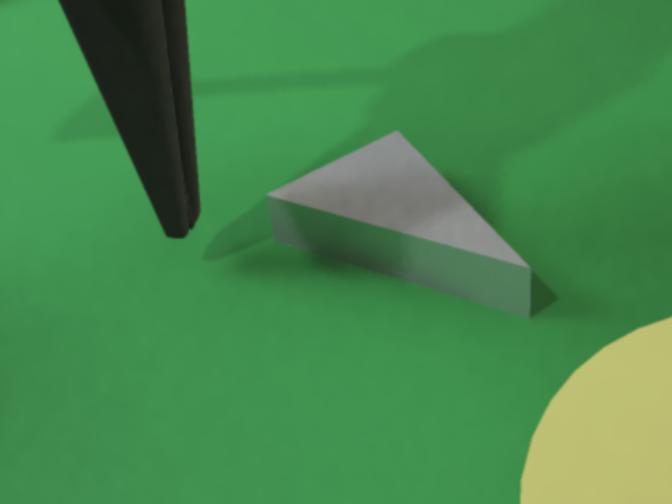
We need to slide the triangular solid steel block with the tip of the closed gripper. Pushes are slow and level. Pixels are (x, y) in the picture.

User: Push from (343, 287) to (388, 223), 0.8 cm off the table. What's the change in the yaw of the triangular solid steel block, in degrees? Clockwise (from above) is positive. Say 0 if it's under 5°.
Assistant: 0
